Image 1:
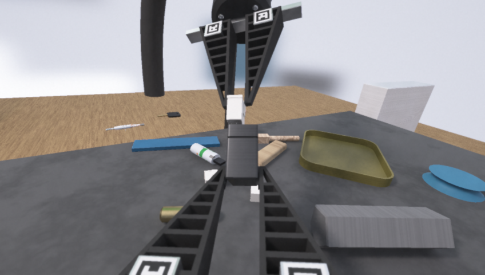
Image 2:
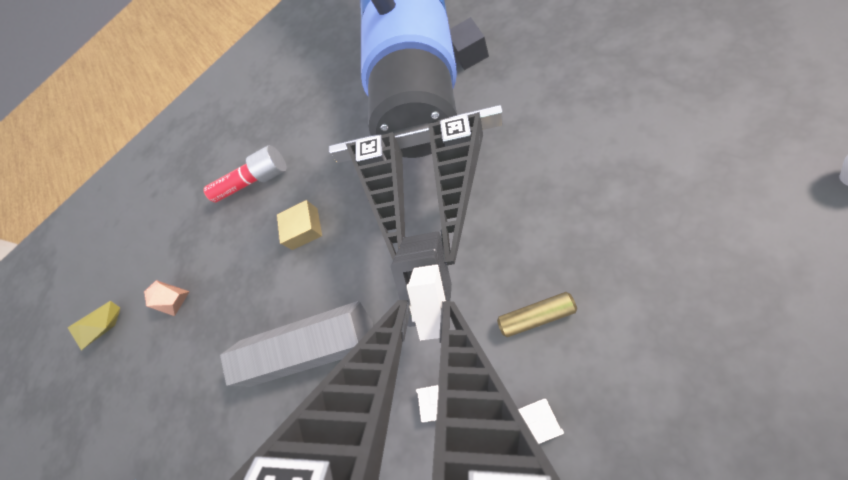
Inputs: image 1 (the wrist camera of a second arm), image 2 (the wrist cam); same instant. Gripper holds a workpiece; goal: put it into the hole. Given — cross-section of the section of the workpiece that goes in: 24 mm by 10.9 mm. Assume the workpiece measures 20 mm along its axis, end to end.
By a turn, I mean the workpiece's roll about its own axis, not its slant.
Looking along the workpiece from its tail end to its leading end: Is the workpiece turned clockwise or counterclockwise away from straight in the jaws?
counterclockwise
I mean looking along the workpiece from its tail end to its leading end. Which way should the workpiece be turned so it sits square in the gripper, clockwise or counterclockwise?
clockwise
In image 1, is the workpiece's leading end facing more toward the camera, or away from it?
toward
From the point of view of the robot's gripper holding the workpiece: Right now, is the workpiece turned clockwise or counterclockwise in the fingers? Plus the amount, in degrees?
11° counterclockwise
